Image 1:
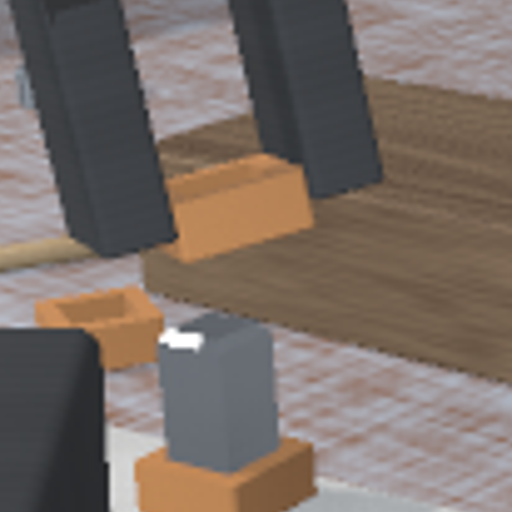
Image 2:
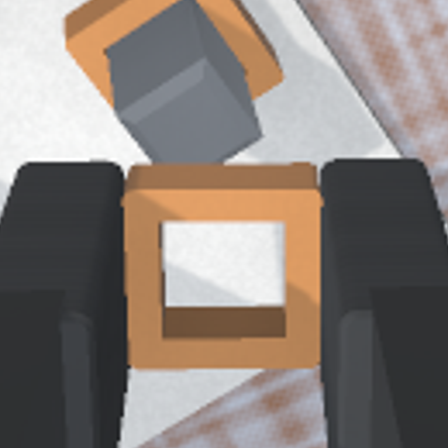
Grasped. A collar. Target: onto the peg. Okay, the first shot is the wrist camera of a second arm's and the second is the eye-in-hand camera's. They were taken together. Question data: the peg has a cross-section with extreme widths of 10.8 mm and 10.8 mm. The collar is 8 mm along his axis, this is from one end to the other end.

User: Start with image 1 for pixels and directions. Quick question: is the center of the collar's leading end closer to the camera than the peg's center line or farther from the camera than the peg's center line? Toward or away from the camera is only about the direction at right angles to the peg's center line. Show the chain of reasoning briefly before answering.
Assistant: Image 1: leading end at (231,236), peg at (213,325)
Image 2: leading end at (224,250), peg at (191,132)
Let g be the gap along the axis, d the offset away from image 1's camera, and s the offset to the right in image 1
s ≈ 3.4 mm
In image 1 it looks 11.2 mm out along the axis: 0.94 g + 0.33 d = 11.2
In image 2 it looks 11.6 mm out along the axis: 0.43 g - 0.81 d + 0.39 s = 11.6
Solving: g = 13.8 mm, d = -5.4 mm
Answer: Closer
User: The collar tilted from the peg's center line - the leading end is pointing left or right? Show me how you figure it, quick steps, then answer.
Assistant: Leading end at (231,236)
10 mm back along its center line: (213,160)
If it were straight, that would be at (225,160)
The difference has a component of 11.8 px left
At about 7.94 px/mm, that's 11.8 / 7.94 = 1.5 mm
Its back end leans asin(1.5 / 10) = 9° that way, so its leading end points right
Answer: Right
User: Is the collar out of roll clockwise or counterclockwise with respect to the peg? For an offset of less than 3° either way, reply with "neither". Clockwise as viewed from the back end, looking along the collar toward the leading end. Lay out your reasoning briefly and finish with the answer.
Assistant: Across its leading end, its midline runs from (166,254) to (296,217)
Matched to the peg, that would run from (187,257) to (275,215)
So it's rolled about 33° clockwise
Answer: Clockwise
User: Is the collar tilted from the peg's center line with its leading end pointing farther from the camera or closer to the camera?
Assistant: Closer
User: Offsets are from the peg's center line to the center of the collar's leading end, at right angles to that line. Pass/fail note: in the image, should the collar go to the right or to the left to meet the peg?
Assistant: To the left
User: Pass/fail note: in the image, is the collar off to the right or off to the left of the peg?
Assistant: Off to the right
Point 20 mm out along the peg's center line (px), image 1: (200,178)
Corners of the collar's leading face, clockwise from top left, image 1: (148,244), (275,208), (317,226), (185,265)
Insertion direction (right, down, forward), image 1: [0.05, 0.92, 0.40]
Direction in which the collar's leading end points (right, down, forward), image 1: [0.21, 0.93, 0.31]
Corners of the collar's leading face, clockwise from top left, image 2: (127,163), (318,161), (316,334), (134,336)
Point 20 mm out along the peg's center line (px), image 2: (211,226)
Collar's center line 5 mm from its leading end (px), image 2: (223,270)
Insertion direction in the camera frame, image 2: [-0.13, -0.50, 0.86]
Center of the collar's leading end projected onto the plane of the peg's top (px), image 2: (209,185)
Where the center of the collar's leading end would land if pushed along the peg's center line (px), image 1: (240,337)
